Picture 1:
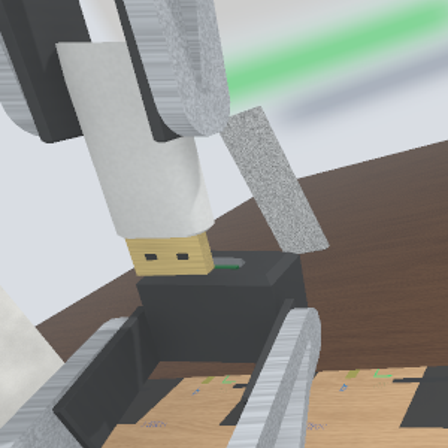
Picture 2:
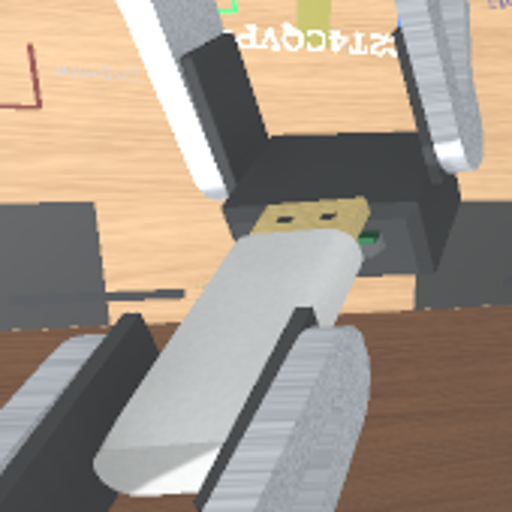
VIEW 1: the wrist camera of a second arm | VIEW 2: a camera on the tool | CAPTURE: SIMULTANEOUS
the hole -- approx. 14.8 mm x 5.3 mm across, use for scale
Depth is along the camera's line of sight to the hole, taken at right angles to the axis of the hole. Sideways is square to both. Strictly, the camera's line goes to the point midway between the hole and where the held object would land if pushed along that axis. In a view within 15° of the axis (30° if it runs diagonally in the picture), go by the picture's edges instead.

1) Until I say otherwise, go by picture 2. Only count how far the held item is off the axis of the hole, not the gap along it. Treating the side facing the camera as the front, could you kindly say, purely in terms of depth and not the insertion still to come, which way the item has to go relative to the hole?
Toward the back
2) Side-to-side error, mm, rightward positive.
-4.0 mm
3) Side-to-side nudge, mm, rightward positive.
4.0 mm
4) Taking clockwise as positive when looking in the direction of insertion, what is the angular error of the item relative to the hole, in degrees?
-3°
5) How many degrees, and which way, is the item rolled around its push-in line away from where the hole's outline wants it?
3° counterclockwise.
